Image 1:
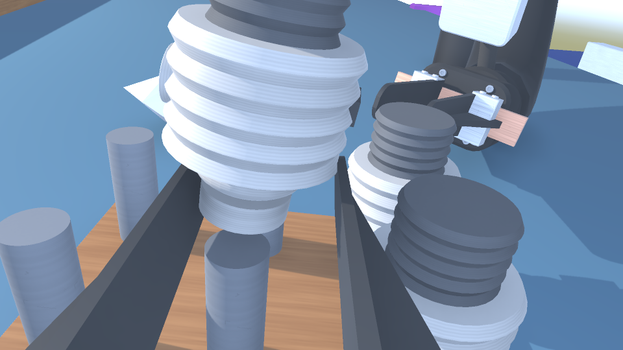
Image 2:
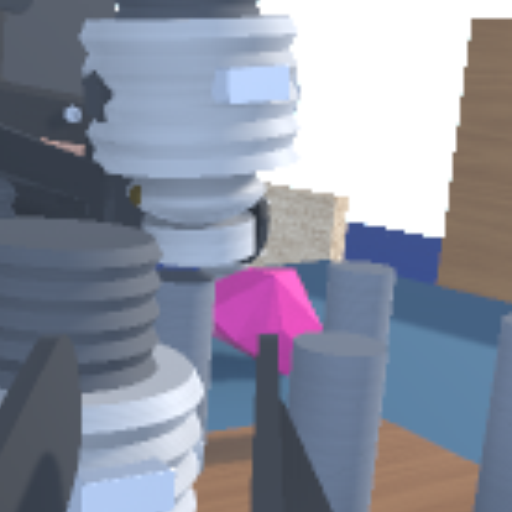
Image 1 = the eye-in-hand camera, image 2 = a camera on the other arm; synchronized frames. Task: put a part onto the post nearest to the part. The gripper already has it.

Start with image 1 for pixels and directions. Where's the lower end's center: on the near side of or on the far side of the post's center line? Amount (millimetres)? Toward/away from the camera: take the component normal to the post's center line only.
far side, 9.5 mm
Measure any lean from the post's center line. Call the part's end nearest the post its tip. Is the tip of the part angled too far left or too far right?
Too far left
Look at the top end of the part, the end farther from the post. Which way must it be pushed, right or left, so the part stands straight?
Left
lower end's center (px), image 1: [243, 207]
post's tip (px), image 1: [237, 246]
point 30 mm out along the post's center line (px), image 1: [239, 154]
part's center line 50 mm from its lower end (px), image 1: [272, 40]
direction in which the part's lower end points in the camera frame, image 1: [-0.22, 0.86, 0.47]
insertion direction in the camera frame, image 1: [-0.10, 0.87, 0.48]
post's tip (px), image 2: [178, 275]
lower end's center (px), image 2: [199, 253]
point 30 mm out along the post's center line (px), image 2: [184, 152]
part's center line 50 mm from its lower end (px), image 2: [189, 32]
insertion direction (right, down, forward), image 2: [-0.08, 0.95, 0.29]
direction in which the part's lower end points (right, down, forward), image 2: [0.02, 0.93, 0.35]
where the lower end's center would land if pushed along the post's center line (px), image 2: [197, 283]
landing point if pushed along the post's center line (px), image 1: [243, 227]
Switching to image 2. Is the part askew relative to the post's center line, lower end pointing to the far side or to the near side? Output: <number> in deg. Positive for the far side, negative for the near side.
4
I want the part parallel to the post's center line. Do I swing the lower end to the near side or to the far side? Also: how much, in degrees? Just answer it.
near side, 4 degrees
